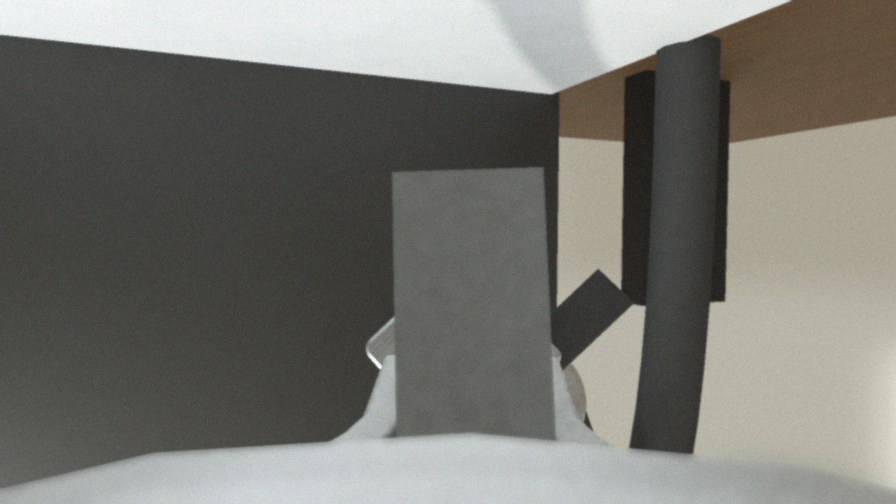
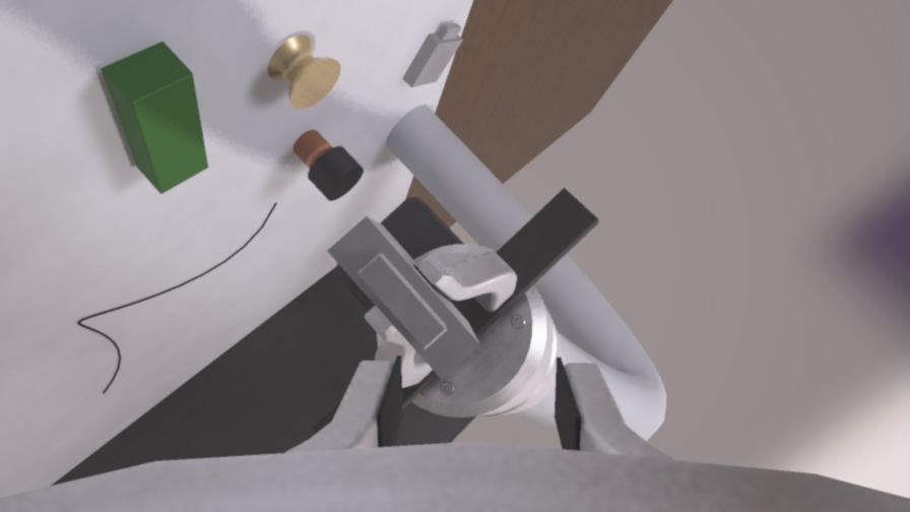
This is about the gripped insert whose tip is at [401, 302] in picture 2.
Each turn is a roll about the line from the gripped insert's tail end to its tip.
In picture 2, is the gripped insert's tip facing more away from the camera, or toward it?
Toward
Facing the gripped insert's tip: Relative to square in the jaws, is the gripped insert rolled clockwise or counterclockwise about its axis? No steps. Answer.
Clockwise
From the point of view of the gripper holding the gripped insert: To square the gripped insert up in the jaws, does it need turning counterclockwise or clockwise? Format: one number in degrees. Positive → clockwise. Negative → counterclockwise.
2
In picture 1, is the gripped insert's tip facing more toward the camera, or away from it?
Away
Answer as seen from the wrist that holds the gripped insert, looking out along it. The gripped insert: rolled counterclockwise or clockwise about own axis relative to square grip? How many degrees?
Counterclockwise, 2°
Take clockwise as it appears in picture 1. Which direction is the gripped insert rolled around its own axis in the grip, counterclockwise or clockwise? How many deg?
Counterclockwise, 2°
